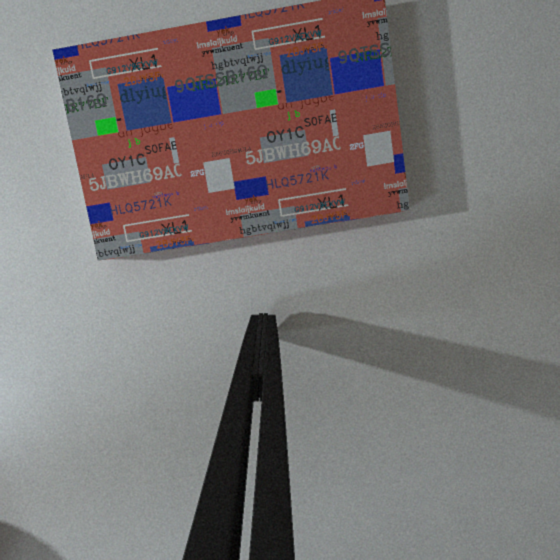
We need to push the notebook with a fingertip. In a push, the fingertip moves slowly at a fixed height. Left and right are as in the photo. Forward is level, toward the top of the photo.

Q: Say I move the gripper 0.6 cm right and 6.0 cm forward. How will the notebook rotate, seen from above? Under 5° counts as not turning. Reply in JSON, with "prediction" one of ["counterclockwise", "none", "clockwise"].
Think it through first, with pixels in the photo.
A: The push goes from (263, 324) to (277, 188).
In the photo, it goes mostly up.
The center of mass is at (235, 135).
The push's line passes right of the center of mass.
Pushing up, right of the center of mass, turns it counterclockwise.
Answer: {"prediction": "counterclockwise"}
